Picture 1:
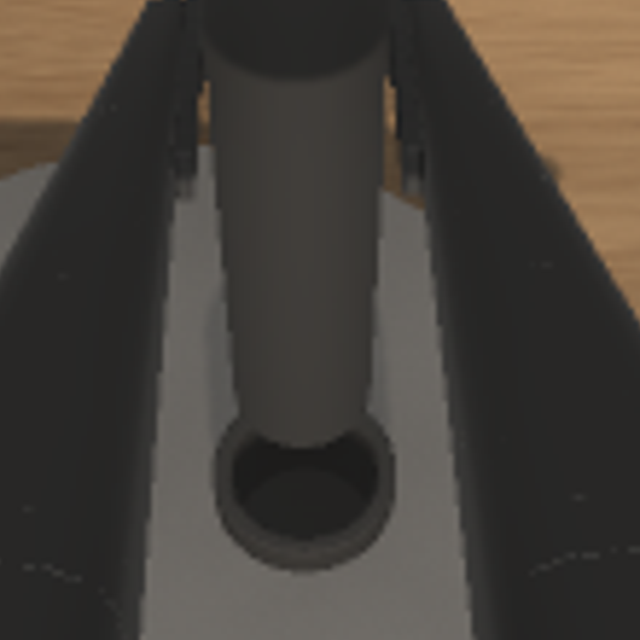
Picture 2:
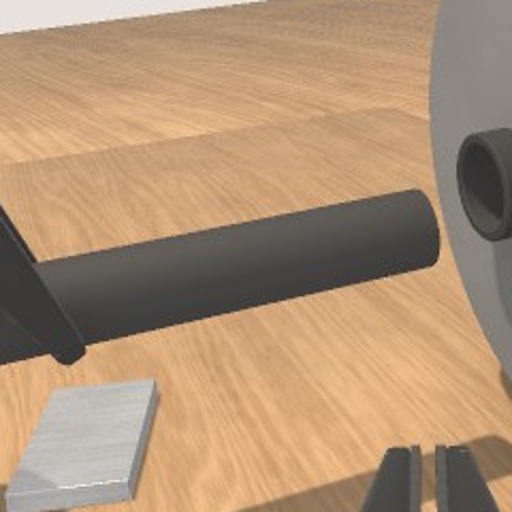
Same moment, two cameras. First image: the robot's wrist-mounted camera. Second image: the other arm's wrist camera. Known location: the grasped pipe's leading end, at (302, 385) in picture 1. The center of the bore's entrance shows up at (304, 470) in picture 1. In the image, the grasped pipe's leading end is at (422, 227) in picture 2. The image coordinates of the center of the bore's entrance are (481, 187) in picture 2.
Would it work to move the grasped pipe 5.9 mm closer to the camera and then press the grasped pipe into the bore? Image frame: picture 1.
Yes. It's already straight, so go ahead.
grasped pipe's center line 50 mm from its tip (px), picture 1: (298, 189)
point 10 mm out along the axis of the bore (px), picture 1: (304, 442)
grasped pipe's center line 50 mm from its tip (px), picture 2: (183, 278)
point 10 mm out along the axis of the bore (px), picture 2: (438, 196)
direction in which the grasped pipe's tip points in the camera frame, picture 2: [0.90, -0.17, 0.39]
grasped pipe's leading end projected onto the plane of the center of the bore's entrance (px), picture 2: (483, 214)
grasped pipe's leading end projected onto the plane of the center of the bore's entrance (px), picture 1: (303, 428)
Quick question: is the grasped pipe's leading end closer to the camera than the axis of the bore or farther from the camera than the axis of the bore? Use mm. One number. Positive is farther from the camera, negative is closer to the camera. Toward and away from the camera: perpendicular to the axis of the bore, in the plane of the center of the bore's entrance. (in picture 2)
1.6
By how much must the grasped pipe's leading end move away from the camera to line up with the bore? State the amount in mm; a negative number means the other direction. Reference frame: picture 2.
-1.6
